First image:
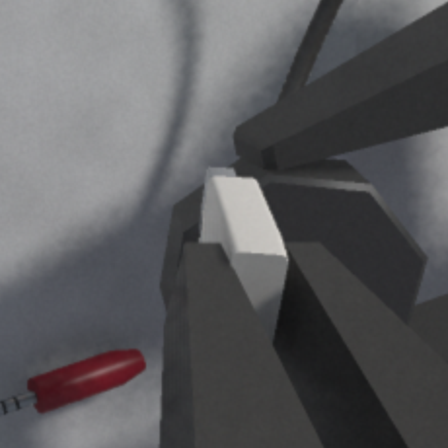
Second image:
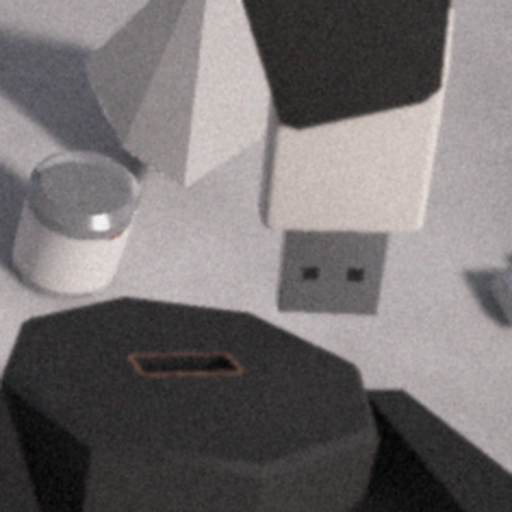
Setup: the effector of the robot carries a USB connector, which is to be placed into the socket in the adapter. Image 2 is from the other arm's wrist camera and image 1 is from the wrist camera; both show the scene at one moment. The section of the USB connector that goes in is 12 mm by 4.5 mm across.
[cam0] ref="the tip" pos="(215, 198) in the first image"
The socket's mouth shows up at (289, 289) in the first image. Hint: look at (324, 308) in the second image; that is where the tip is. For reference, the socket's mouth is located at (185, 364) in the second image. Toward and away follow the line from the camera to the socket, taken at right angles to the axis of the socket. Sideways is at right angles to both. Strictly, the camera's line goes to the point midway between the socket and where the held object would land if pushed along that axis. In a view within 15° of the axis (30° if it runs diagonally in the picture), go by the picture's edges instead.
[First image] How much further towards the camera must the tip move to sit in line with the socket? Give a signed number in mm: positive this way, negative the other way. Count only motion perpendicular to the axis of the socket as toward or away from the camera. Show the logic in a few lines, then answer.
The first image: tip at (215, 198), socket at (289, 289)
The second image: tip at (324, 308), socket at (185, 364)
Let g be the gap along the axis, d the offset away from the first image's camera, and s the offset to the right in the first image
s ≈ -3.4 mm
In the first image it looks -19.5 mm out along the axis: 0.47 g + 0.88 d + 0.02 s = -19.5
In the second image it looks 10.5 mm out along the axis: 0.9 g - 0.28 d - 0.34 s = 10.5
Solving: g = 3.0 mm, d = -23.7 mm
Answer: -23.7
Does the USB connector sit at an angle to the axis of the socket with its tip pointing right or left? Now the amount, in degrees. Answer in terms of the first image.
4° right
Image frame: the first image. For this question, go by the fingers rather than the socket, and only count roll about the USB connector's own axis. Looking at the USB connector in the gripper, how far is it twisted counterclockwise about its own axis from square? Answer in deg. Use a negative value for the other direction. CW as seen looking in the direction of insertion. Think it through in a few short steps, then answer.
Across its tip, its midline runs from (202, 197) to (229, 199)
Square in the fingers, that would run from (202, 197) to (229, 199)
So it's rolled about 0°
Answer: 0
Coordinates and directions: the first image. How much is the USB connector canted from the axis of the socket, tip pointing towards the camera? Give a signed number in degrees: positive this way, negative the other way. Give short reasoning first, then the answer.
Tip at (215, 198)
30 mm back along its center line: (241, 279)
If it were straight, that would be at (251, 265)
The difference has a component of 9.0 px farther from the camera
At about 6.29 px/mm, that's 9.0 / 6.29 = 1.4 mm
Its back end leans asin(1.4 / 30) = 3° that way, so its tip points closer to the camera
Answer: 3
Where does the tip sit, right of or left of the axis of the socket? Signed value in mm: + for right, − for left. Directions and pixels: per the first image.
-3.4
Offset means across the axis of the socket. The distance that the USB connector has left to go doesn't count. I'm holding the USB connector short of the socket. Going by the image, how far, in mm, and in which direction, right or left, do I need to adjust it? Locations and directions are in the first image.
3.4 mm, right
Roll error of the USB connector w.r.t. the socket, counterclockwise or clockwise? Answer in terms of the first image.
Clockwise
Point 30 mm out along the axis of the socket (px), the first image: (338, 370)
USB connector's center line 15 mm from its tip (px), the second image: (339, 200)
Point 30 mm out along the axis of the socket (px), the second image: (226, 132)
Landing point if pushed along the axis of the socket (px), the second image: (320, 328)
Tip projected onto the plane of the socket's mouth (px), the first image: (212, 193)
